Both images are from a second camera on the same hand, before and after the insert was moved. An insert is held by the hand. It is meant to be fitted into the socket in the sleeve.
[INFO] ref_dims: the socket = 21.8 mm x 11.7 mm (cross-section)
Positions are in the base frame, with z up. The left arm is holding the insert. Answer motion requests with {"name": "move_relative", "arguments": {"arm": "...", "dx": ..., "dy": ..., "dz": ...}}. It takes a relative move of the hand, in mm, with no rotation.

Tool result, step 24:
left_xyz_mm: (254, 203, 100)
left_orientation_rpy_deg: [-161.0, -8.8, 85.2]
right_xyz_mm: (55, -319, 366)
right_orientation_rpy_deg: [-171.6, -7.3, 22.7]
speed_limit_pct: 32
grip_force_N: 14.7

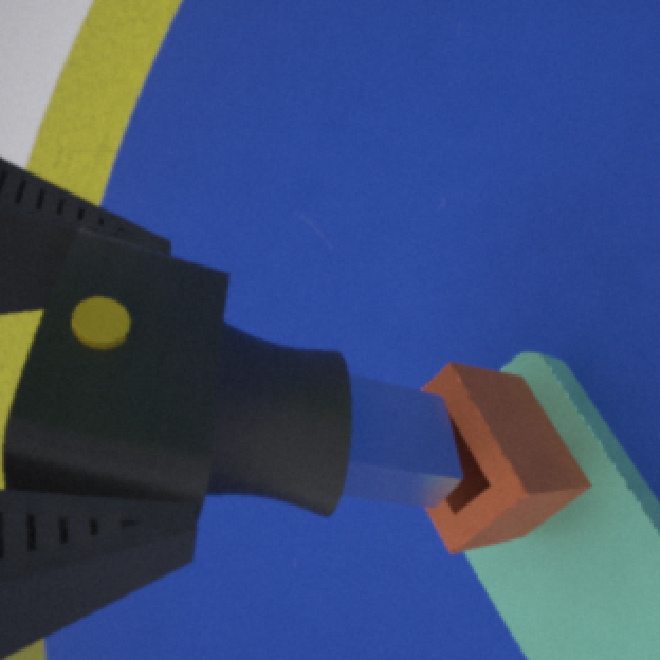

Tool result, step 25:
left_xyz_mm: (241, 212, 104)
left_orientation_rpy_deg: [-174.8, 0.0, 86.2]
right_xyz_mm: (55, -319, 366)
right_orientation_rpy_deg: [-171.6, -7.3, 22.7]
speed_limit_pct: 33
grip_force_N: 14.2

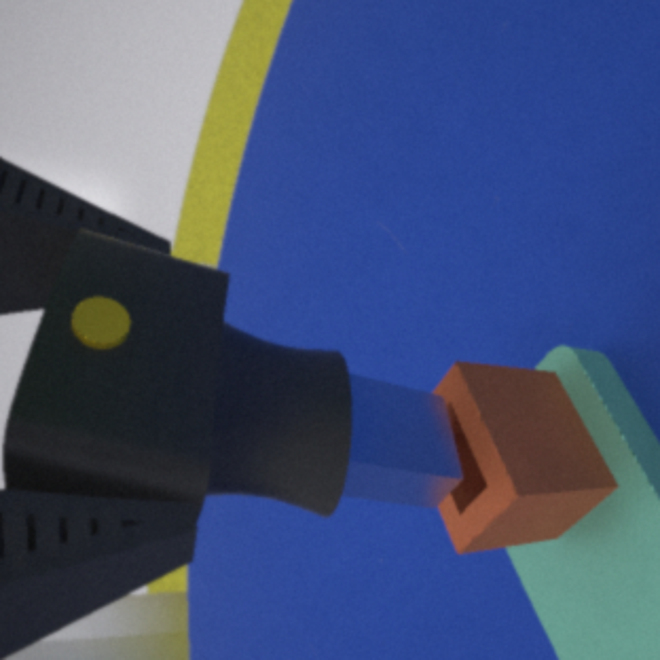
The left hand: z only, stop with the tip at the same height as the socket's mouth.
{"name": "move_relative", "arguments": {"arm": "left", "dx": 0, "dy": 0, "dz": -5}}
